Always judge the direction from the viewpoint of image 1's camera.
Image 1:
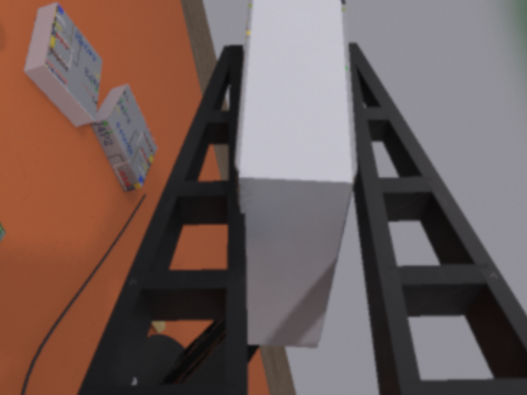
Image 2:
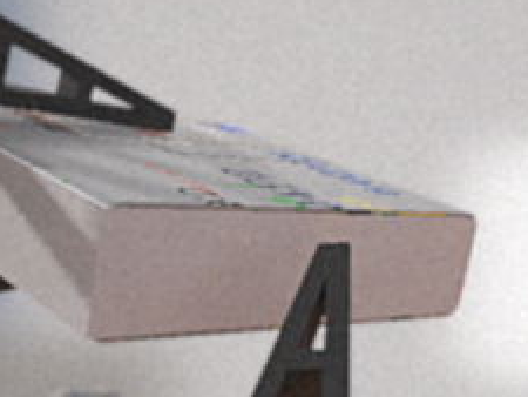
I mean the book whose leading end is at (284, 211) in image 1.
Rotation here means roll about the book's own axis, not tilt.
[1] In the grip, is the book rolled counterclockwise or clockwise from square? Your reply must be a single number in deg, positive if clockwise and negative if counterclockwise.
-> +4
